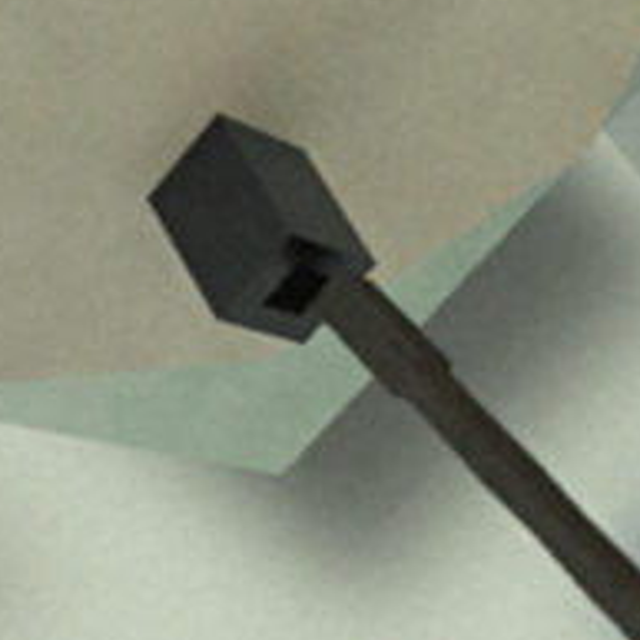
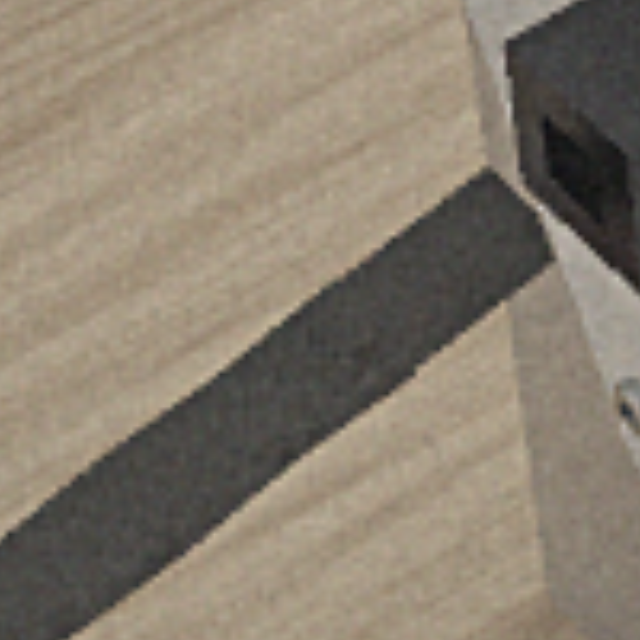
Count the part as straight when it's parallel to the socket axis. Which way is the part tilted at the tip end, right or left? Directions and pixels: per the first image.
Left
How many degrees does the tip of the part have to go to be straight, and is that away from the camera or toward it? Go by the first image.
5°, toward the camera
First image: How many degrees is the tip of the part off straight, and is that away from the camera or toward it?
5°, away from the camera
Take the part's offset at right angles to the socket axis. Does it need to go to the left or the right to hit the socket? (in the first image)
left
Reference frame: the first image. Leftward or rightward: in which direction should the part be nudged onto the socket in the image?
Leftward
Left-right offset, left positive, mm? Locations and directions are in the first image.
-3.2 mm
